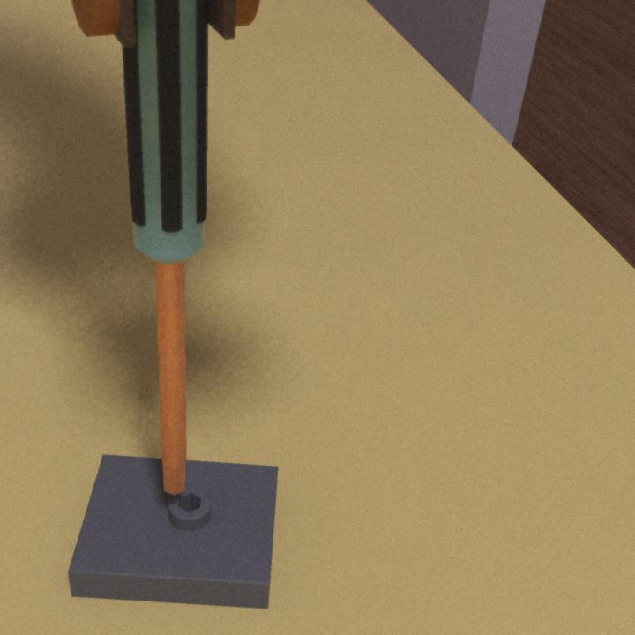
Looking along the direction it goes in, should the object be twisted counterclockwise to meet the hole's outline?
No.

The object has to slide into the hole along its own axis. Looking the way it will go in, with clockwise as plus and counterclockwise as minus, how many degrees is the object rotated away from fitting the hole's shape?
-7°

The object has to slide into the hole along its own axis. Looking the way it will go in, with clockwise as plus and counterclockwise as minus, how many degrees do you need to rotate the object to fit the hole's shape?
+7°

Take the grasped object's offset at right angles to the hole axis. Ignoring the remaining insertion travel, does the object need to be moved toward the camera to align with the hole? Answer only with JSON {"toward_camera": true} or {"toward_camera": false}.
{"toward_camera": false}

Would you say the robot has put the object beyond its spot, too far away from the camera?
No

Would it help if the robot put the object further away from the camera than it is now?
Yes

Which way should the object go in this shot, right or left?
It should go right.

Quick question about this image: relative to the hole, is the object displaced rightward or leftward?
It's displaced leftward.
